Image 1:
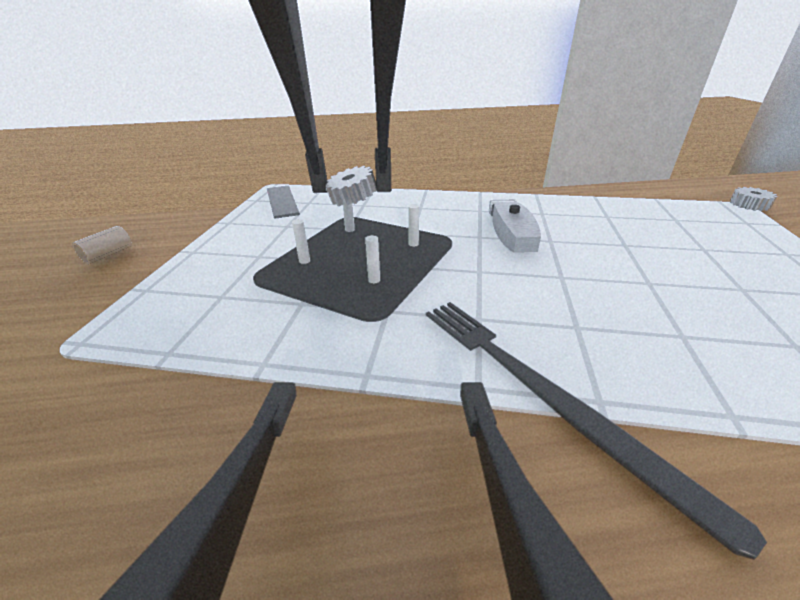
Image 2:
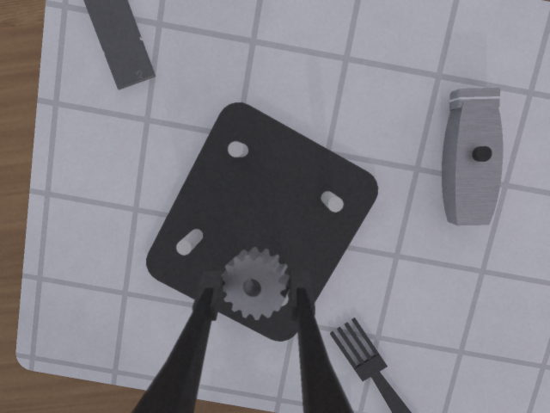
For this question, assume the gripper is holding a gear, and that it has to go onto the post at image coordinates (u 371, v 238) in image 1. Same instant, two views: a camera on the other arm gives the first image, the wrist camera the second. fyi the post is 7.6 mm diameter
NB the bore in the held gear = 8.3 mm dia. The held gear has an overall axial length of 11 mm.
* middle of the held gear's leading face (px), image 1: (354, 194)
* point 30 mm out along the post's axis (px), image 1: (368, 188)
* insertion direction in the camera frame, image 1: [0.02, 0.81, 0.59]
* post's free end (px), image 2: (280, 299)
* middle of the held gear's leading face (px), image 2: (259, 278)
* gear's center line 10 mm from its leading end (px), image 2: (252, 287)
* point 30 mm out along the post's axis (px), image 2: (281, 326)
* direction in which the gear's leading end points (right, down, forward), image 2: [0.25, -0.20, 0.95]
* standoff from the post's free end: 20.6 mm
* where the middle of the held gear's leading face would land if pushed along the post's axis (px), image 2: (261, 264)
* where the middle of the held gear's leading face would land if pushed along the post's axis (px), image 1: (357, 225)

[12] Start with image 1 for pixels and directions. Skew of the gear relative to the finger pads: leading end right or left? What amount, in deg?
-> right, 14°

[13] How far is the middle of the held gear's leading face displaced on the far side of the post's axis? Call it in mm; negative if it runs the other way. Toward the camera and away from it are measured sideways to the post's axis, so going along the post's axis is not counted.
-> 19.3

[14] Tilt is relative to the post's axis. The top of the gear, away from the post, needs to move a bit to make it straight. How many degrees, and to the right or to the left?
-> 14° to the right

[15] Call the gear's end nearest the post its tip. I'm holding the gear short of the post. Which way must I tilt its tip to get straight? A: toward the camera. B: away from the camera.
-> A

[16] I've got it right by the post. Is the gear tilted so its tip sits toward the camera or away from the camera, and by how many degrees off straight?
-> Tip away from the camera, 3°
